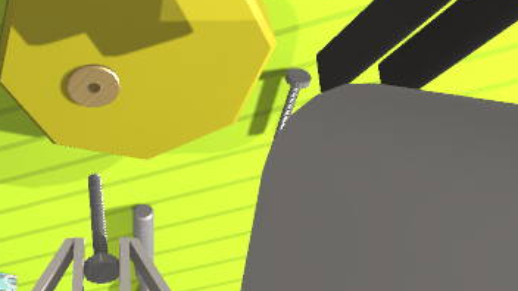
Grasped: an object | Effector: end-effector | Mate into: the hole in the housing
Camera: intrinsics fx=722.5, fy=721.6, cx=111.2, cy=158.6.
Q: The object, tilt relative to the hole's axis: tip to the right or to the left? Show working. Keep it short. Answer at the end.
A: Tip at (94, 177)
20 mm back along its center line: (100, 250)
If it were straight, that would be at (95, 250)
The difference has a component of 4.9 px to the right
At about 5.03 px/mm, that's 4.9 / 5.03 = 1.0 mm
Its back end leans asin(1.0 / 20) = 3° that way, so its tip points to the left
Final answer: left
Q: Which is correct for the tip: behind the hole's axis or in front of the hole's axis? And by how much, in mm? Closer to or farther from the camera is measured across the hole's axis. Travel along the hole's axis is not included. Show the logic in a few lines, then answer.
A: Tip at (94, 177), hole at (93, 88)
Gap along the axis ≈ 39.4 mm
Pushed straight in, it lands at (93, 66)
Its miss has a component of 21.6 px toward the viewer
Scale that way ≈ 3.02 px/mm
Offset = 21.6 / 3.02 = 7.2 mm
Final answer: in front, 7.2 mm
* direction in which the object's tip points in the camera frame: [-0.07, -0.71, 0.70]
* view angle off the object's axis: 47 degrees
